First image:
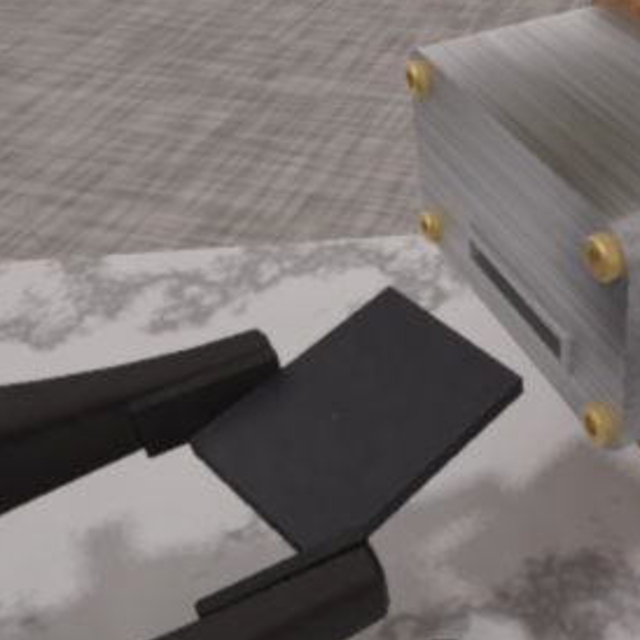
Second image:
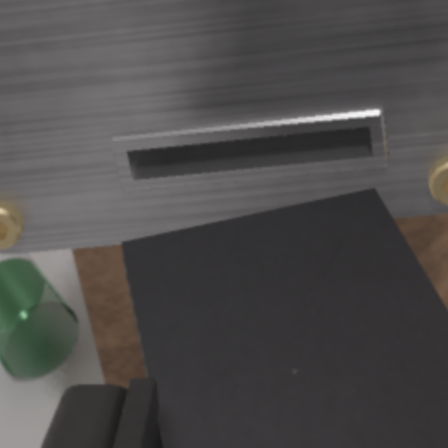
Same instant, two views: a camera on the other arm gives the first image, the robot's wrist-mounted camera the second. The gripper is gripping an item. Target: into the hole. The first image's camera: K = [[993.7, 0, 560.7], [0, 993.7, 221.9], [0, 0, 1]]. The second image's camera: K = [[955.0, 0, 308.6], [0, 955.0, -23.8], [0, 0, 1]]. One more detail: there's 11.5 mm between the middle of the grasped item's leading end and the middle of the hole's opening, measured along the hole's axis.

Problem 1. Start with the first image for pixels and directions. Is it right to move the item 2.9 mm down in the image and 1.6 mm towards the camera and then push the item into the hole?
Not yet. That move goes the wrong way. Swing the item's rear end 17.9° up in the image and 8.0° away from the camera, pivoting on its leading end. Roll it 5.7° counterclockwise, as seen from its rear end. Shift the item 2.9 mm up in the image and 1.6 mm towards the camera. Then push it straight in.
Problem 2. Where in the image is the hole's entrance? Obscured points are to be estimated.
(512, 296)
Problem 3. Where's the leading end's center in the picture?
(454, 335)
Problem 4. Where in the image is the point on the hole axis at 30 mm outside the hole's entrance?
(346, 357)
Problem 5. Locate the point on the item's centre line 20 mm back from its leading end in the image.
(365, 412)
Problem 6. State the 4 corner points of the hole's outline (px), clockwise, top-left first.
(469, 237), (560, 340), (560, 361), (470, 257)
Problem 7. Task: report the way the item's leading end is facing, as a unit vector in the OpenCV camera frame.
[0.65, -0.54, 0.53]
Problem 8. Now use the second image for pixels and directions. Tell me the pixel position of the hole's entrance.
(249, 153)
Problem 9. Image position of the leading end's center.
(252, 225)
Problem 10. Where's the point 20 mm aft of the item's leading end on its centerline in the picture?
(301, 348)
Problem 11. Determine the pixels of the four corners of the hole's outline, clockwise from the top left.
(126, 150), (369, 126), (373, 156), (132, 180)
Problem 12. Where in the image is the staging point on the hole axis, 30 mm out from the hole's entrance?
(226, 305)
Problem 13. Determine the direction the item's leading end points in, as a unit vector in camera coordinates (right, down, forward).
[-0.30, -0.41, 0.86]
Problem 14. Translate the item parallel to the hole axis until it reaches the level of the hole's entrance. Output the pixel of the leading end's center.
(259, 174)
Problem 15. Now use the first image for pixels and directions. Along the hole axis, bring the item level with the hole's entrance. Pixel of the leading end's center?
(515, 313)
